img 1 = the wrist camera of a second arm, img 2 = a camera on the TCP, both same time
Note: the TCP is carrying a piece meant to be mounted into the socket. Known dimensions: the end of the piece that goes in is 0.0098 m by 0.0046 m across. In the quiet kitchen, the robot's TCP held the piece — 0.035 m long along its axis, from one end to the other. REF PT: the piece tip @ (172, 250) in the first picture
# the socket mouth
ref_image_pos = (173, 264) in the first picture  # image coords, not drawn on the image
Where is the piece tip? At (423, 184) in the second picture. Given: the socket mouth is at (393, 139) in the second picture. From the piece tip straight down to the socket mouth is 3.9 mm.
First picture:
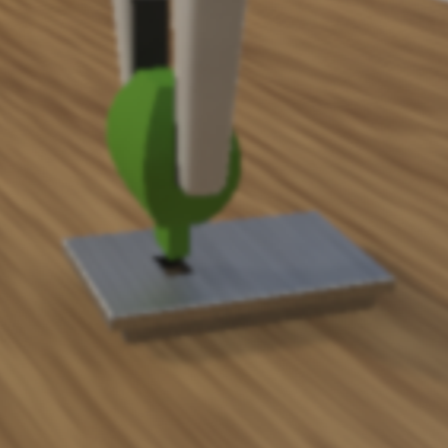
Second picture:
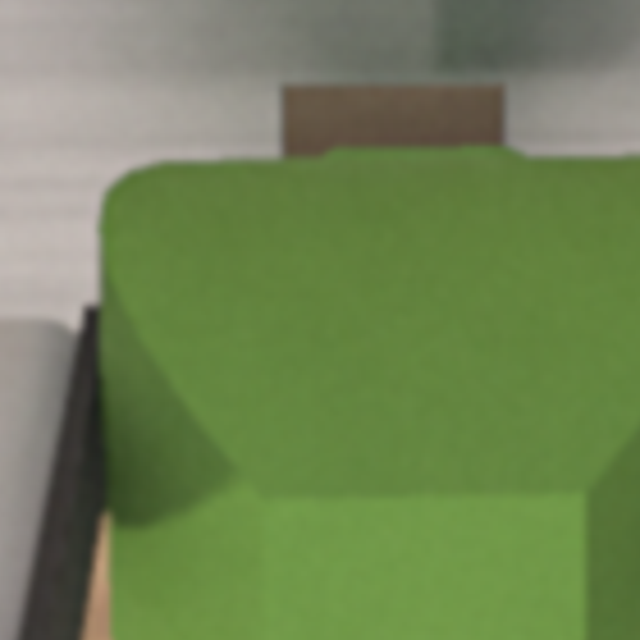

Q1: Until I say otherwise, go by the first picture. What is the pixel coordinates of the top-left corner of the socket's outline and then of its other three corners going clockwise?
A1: (151, 256), (179, 253), (195, 273), (167, 277)
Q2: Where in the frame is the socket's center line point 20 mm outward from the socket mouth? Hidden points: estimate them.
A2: (172, 171)
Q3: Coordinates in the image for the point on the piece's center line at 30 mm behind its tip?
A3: (171, 105)
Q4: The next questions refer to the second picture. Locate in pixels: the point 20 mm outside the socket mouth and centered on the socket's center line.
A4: (390, 337)
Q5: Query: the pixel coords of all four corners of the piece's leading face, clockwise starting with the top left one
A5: (336, 148), (510, 146), (509, 220), (337, 222)
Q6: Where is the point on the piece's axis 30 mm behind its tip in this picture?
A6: (424, 520)
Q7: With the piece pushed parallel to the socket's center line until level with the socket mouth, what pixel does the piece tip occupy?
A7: (423, 149)
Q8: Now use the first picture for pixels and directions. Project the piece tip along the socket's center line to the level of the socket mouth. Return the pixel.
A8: (173, 267)
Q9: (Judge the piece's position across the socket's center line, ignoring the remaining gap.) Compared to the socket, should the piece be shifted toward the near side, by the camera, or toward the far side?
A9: Toward the far side, 2 mm.
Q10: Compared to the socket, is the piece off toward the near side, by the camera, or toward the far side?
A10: Toward the near side, 2 mm.
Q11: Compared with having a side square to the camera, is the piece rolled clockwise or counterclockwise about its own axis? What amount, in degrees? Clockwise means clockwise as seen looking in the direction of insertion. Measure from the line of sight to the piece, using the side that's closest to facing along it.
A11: Unclear from this view: probably between 7 deg counterclockwise and 38 deg counterclockwise. A closer look or another angle would help.
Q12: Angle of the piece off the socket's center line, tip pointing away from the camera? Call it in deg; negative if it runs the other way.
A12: 0
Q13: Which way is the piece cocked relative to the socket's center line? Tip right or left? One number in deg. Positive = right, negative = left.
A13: 0
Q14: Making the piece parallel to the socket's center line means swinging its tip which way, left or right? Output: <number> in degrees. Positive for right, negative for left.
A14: 0
